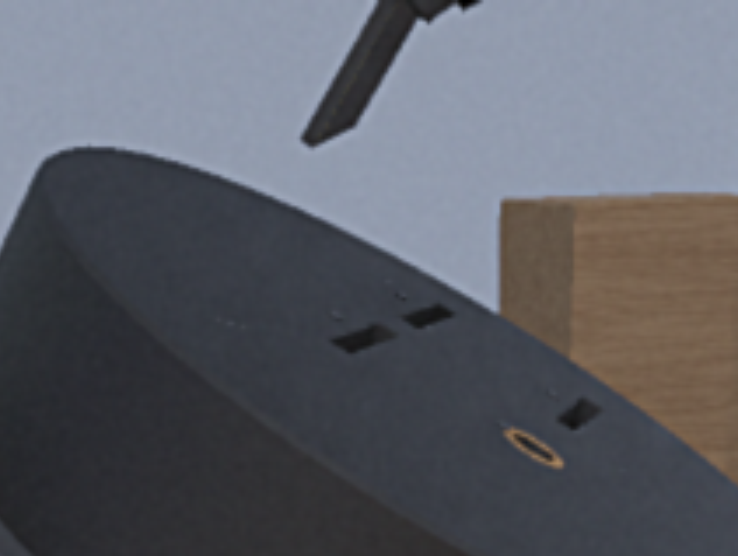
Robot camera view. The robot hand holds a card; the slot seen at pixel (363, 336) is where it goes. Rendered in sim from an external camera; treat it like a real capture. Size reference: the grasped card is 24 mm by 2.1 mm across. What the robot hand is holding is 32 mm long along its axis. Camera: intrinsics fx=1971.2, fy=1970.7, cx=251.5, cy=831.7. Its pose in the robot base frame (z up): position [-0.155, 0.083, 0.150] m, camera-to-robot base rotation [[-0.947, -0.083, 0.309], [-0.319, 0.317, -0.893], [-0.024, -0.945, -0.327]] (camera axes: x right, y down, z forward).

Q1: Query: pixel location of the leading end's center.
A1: (327, 134)
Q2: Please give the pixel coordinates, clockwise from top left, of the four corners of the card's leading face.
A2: (298, 140), (341, 120), (354, 128), (312, 149)
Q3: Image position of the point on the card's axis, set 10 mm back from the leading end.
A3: (368, 64)
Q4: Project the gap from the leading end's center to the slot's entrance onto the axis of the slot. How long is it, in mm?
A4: 19.6 mm
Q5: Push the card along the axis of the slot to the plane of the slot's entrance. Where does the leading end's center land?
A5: (255, 268)
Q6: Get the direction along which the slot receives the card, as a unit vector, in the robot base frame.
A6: [0.52, 0.00, -0.85]
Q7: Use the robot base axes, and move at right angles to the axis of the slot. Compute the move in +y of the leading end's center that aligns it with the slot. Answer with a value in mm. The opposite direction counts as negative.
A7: -1.4
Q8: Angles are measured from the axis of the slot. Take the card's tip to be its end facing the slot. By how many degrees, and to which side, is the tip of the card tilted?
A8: 2° to the left
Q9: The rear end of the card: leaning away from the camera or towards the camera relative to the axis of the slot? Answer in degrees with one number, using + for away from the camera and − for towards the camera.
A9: -4
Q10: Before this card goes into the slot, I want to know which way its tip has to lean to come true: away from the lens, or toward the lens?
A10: Toward the lens
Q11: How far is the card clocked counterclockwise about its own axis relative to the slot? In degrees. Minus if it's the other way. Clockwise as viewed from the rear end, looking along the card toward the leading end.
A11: 6
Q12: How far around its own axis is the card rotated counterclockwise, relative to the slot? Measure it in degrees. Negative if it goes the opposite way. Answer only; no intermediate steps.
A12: 6
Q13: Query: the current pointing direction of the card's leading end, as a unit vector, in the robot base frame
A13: [0.56, -0.06, -0.83]
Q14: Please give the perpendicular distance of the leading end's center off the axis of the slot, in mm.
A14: 17.2
